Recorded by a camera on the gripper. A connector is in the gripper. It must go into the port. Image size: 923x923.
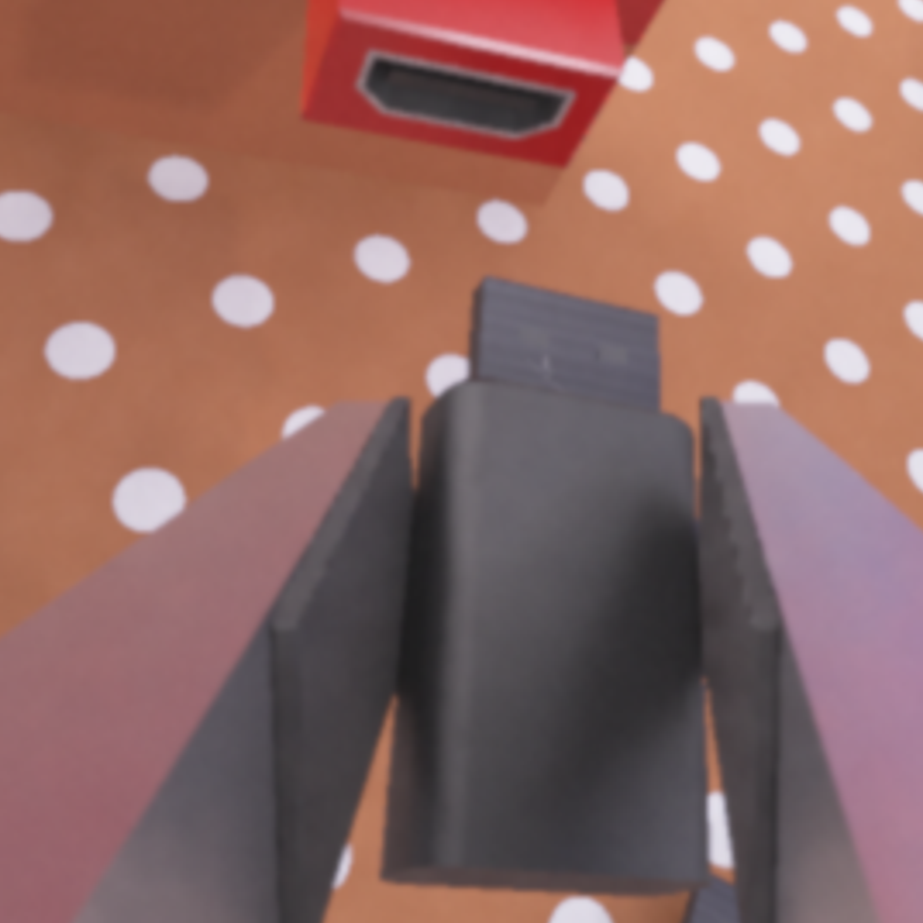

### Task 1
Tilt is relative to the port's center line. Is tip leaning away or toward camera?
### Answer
toward
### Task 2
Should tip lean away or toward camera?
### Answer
away
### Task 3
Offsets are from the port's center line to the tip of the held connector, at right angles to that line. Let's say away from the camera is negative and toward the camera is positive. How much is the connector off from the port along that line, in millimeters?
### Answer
-11 mm
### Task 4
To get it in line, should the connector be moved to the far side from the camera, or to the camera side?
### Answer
To the camera side, 11 mm.
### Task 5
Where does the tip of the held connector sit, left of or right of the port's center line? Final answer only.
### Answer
right
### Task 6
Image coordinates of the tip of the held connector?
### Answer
x=562, y=306
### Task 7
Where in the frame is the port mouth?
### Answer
x=463, y=99
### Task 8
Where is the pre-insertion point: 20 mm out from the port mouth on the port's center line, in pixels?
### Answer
x=473, y=331
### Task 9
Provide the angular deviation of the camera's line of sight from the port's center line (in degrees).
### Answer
47
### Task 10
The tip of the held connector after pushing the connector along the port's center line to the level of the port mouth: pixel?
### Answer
x=550, y=190
